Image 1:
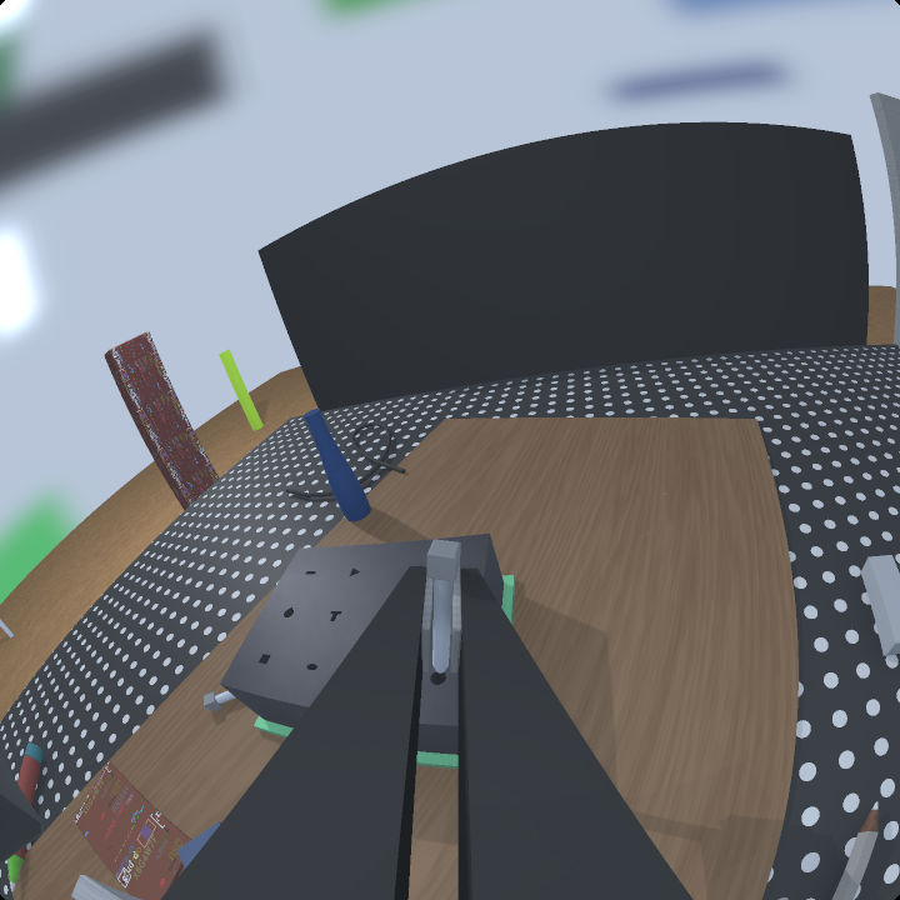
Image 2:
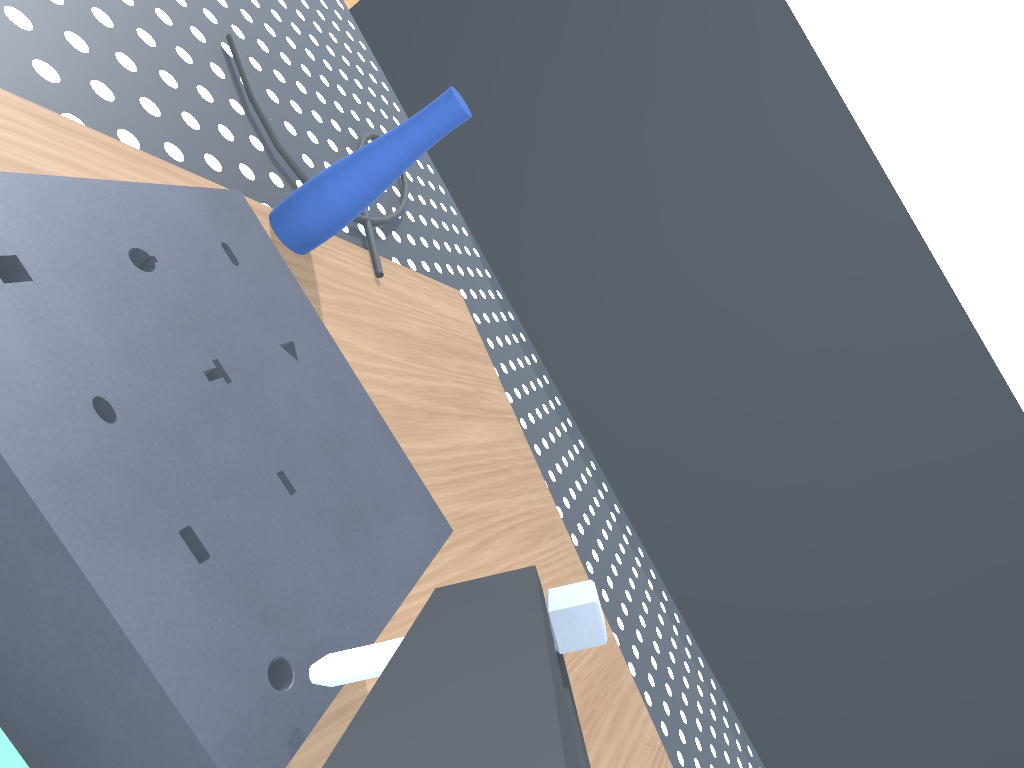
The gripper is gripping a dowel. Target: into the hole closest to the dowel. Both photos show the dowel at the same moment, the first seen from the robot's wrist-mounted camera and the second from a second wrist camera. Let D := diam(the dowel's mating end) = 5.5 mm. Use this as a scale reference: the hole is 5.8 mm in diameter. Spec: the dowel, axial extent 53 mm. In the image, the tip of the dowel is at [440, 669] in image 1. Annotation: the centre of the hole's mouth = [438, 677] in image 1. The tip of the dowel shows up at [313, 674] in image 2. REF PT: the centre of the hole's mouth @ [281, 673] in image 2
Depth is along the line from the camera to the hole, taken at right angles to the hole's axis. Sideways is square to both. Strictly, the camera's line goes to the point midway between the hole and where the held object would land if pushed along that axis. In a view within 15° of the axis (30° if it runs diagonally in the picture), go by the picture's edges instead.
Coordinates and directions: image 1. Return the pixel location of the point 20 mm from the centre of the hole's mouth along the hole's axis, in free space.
[420, 650]

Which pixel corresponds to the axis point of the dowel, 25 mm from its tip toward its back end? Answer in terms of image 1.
[442, 620]

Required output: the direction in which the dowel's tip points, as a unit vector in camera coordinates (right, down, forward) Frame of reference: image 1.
[-0.03, 0.94, 0.33]

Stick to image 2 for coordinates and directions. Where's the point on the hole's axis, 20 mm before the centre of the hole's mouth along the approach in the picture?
[363, 637]

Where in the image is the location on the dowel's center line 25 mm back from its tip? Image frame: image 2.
[445, 644]

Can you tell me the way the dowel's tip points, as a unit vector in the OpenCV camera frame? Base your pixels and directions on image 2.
[-0.96, 0.25, 0.09]

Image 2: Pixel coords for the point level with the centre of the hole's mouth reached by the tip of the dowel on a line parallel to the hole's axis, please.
[290, 684]

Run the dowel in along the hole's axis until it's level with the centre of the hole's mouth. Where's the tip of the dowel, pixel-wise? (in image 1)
[445, 677]

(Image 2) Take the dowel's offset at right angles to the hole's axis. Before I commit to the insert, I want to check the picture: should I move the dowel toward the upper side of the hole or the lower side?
Move it toward the upper side in the picture.

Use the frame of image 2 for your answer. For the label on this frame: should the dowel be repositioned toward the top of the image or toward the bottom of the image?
Top

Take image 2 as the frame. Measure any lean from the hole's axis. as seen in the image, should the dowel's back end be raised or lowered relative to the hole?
it should be raised.

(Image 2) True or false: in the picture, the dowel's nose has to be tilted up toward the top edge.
False

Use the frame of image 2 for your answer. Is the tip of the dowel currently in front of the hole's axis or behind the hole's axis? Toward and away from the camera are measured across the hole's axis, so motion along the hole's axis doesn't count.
behind

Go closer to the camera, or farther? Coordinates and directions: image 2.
Closer.

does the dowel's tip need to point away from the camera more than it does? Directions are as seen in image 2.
yes

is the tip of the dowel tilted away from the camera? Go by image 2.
no
